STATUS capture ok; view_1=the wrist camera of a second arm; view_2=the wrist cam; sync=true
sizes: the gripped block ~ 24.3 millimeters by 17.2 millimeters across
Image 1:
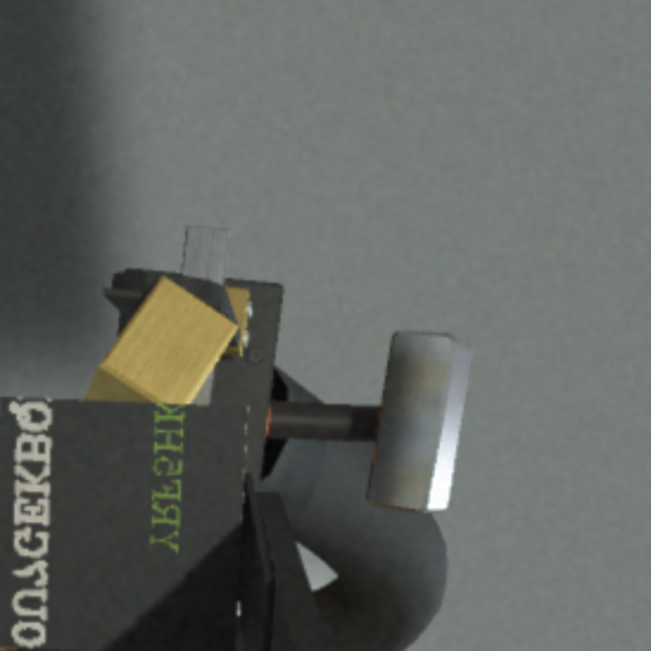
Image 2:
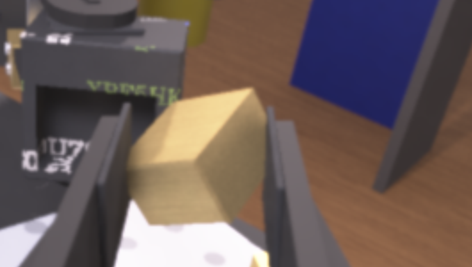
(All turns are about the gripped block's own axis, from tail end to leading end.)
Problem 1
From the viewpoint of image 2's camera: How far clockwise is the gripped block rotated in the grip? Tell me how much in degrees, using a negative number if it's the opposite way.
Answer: -30
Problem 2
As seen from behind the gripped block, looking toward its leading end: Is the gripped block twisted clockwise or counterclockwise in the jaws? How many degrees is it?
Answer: counterclockwise, 30°
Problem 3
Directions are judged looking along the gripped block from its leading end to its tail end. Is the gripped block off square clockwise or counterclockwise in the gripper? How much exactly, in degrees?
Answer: clockwise, 30°
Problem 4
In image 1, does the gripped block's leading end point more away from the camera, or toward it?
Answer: toward
